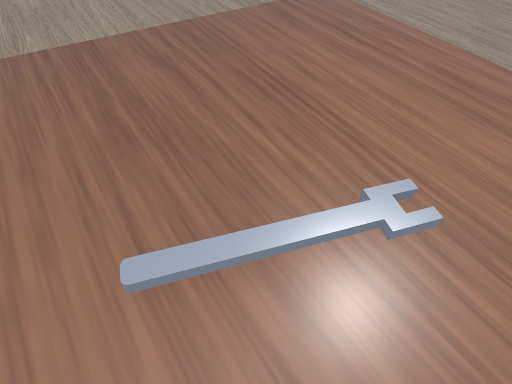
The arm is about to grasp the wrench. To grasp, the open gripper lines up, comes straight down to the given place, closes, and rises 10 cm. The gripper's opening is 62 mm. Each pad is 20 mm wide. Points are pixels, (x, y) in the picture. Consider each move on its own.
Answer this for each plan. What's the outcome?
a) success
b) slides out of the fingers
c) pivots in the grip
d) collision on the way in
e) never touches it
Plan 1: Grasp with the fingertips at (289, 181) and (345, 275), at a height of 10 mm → e
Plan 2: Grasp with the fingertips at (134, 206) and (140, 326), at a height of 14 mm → e
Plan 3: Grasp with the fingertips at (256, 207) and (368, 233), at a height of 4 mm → d
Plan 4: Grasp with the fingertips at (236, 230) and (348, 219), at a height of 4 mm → d
